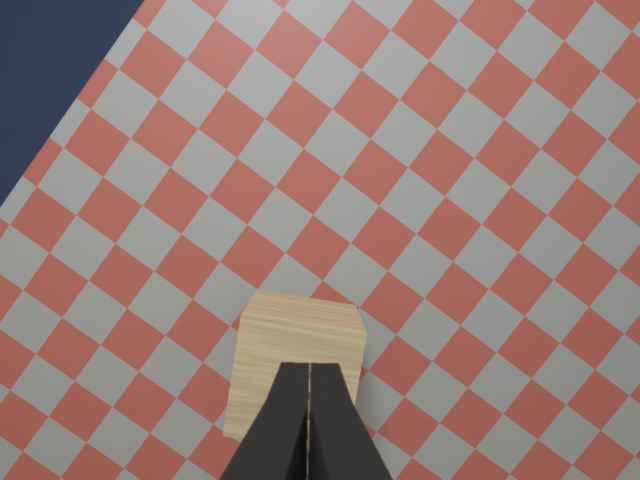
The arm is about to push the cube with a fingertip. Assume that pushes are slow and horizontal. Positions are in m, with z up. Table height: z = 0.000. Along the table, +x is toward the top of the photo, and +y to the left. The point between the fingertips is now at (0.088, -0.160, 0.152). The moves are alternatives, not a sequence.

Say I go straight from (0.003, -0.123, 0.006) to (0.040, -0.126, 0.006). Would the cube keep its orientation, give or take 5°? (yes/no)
no

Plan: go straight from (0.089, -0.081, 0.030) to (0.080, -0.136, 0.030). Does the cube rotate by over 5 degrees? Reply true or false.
true
